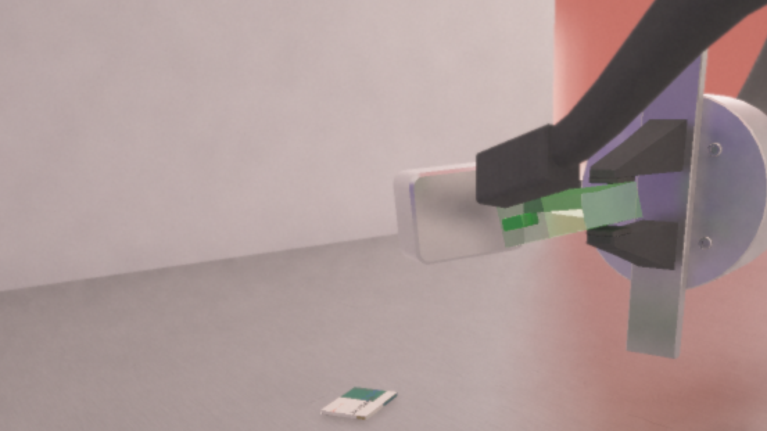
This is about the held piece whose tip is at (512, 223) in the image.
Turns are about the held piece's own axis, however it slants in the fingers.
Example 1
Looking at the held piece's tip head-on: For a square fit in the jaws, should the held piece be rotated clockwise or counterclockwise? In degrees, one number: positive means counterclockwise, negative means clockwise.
-16
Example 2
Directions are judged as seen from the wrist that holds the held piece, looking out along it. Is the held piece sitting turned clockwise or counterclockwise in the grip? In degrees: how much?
16° clockwise
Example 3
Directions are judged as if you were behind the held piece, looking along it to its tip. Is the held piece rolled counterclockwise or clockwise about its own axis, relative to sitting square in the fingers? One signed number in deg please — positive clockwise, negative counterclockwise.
+16
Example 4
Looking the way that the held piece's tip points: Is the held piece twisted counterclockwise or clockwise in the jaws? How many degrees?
16° clockwise
